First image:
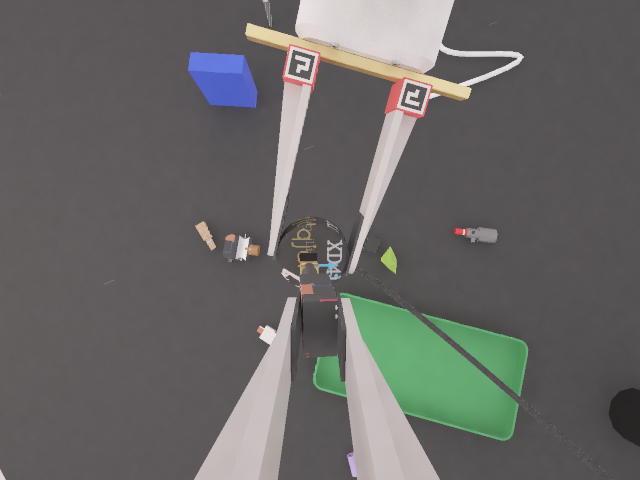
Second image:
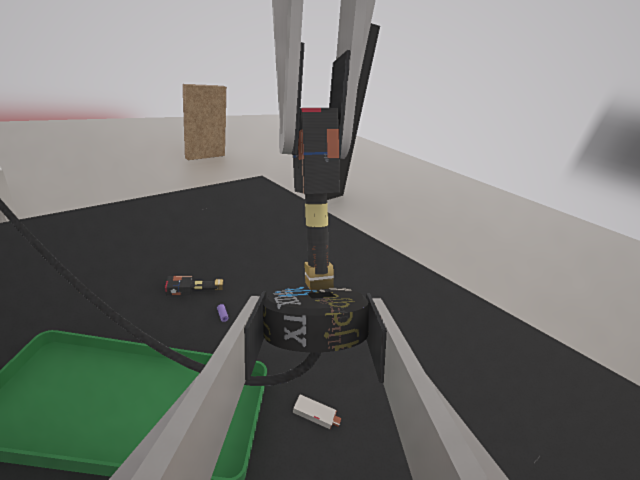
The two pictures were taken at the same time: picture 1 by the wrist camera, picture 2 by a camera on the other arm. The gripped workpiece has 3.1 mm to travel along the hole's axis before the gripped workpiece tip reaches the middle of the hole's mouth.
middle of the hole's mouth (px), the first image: x=308, y=261
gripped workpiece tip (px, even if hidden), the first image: x=308, y=269
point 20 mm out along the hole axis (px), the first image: x=308, y=275
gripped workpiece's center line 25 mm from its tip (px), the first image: x=311, y=284
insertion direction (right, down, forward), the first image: [-0.04, -0.36, 0.93]
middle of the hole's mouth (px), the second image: x=321, y=294
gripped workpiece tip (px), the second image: x=319, y=286
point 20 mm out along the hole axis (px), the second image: x=321, y=249
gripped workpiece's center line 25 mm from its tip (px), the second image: x=317, y=231
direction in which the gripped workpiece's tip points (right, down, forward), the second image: [0.04, 0.98, 0.19]
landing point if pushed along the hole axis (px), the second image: x=319, y=292
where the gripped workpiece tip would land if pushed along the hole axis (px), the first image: x=308, y=267
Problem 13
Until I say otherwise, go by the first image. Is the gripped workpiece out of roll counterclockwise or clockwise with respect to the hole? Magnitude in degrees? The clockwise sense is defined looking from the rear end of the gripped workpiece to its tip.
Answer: 0.0°
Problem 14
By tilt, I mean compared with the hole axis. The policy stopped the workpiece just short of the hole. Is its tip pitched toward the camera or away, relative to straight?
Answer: Its tip is pitched away from the camera.
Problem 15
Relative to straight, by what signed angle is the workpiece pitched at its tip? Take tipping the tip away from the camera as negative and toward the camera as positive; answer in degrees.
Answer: -6.7°
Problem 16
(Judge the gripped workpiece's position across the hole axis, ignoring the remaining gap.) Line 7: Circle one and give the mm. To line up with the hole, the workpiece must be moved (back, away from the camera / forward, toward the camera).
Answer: Forward, toward the camera, 4.1 mm
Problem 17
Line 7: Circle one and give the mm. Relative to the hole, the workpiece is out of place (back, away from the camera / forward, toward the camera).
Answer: Back, away from the camera, 4.1 mm
